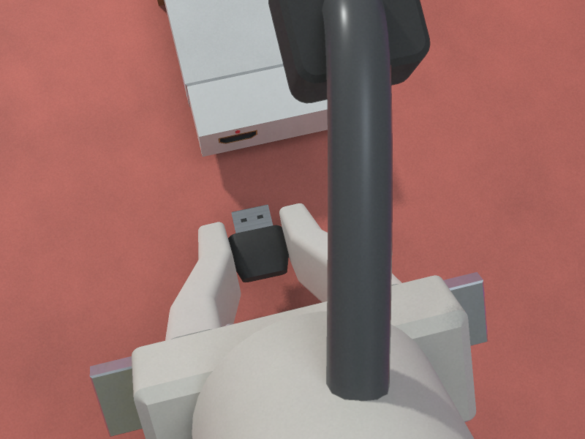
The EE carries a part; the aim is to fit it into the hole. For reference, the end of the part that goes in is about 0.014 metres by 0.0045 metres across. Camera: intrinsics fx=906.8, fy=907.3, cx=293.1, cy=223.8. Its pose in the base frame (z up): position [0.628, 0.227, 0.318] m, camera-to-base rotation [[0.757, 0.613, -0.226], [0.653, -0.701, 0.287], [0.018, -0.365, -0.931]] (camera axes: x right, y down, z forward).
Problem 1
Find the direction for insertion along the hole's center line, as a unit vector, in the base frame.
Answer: [-0.82, 0.58, 0.00]
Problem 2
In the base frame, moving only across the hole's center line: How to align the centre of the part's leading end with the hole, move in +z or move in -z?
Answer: -z
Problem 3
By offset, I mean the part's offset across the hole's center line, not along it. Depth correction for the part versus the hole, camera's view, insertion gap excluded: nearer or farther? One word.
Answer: farther
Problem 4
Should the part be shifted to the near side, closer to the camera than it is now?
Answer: No
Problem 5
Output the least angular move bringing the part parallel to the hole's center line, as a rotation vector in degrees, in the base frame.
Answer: [-1, -1, 1]
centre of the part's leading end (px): (249, 210)
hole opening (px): (238, 137)
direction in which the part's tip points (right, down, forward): [-0.22, -0.92, 0.32]
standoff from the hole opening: 31.9 mm
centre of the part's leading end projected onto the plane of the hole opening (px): (231, 135)
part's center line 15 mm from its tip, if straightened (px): (259, 246)
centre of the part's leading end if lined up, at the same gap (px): (256, 211)
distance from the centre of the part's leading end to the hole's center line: 3.8 mm
